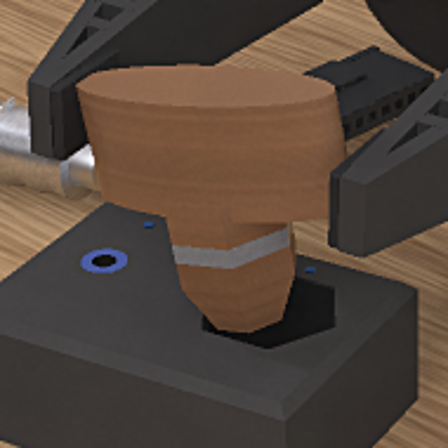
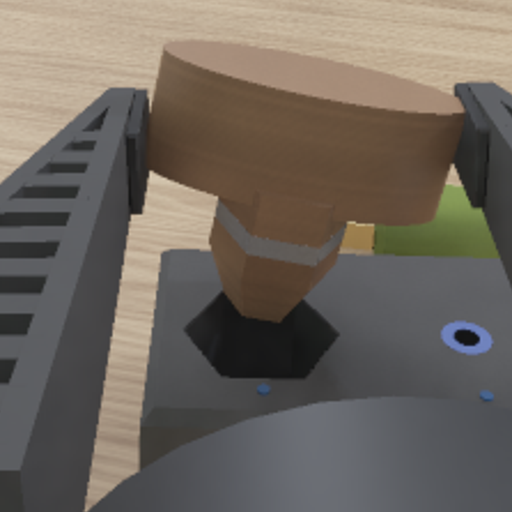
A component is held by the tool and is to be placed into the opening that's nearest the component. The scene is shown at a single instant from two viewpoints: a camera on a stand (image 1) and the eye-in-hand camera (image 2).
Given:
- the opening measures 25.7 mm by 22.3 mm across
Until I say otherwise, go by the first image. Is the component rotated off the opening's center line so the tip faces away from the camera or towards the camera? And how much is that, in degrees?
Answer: 6° towards
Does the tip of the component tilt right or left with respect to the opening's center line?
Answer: right
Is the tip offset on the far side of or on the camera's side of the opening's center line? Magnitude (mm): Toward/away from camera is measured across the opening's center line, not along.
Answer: 5.4 mm to the camera's side
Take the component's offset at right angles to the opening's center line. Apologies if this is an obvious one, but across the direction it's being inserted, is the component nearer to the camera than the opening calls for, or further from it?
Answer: nearer
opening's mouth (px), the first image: [269, 308]
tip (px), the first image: [250, 316]
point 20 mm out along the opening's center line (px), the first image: [264, 207]
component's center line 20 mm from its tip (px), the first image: [228, 211]
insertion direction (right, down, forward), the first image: [0.00, 0.85, 0.52]
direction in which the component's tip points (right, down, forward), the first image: [0.15, 0.89, 0.44]
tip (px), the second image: [260, 299]
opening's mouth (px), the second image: [261, 331]
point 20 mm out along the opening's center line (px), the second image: [266, 227]
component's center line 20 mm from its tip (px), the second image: [286, 199]
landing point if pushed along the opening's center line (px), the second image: [259, 308]
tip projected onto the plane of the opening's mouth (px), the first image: [250, 325]
